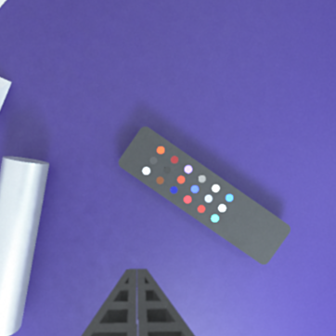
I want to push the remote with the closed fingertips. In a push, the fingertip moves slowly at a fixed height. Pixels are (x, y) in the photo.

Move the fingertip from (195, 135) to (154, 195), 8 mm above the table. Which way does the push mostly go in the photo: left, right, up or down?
down

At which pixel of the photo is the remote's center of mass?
(202, 194)

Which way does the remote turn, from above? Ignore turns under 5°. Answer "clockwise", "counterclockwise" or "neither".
counterclockwise
